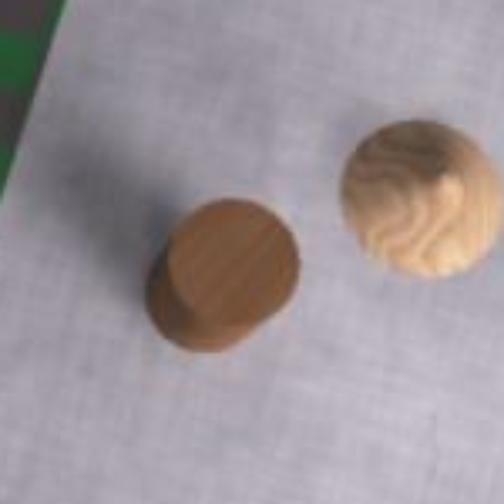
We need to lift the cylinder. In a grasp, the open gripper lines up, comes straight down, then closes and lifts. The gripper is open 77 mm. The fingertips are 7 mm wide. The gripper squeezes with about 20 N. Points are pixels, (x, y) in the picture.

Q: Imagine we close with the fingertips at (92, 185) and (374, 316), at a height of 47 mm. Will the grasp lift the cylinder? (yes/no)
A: no
